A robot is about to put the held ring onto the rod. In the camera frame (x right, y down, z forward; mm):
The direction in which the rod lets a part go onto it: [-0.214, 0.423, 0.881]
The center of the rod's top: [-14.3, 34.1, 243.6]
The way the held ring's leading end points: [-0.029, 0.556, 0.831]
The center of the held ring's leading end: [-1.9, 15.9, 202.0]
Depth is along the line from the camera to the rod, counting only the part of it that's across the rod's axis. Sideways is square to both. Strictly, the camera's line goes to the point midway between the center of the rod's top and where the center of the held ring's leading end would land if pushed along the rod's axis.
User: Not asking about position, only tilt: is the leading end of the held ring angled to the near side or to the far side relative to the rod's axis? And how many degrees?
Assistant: 3° to the near side

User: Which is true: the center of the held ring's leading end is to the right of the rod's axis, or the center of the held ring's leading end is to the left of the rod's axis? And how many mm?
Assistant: 2.9 mm right

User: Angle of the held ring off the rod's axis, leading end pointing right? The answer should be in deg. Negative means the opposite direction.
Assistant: +13
